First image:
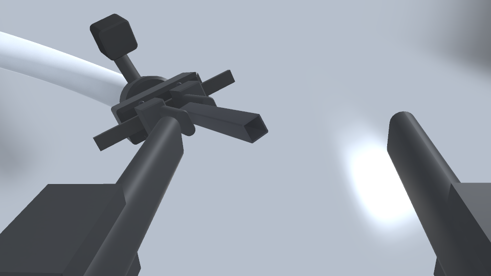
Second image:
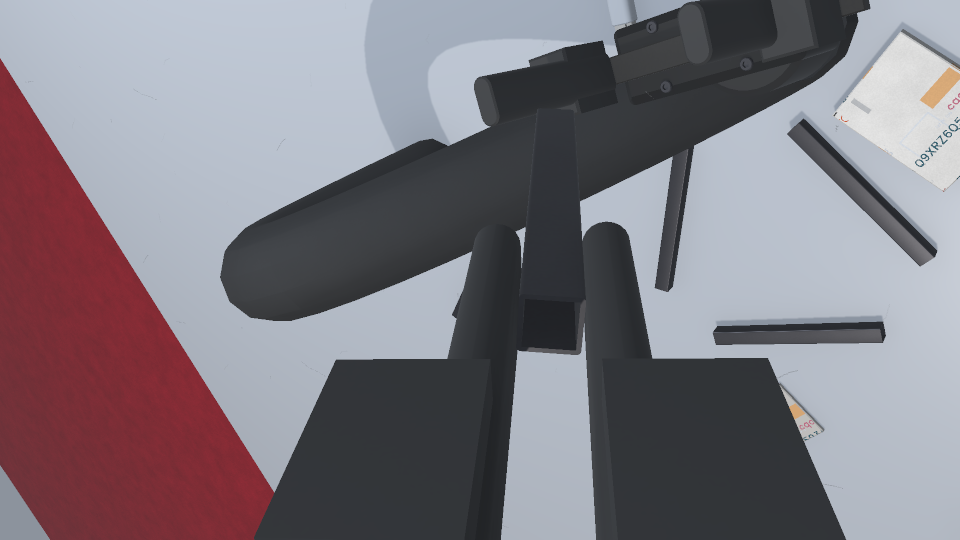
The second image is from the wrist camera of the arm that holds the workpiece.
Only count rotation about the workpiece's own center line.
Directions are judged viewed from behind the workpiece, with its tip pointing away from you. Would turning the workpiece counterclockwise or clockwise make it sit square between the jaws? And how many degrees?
counterclockwise, 5°
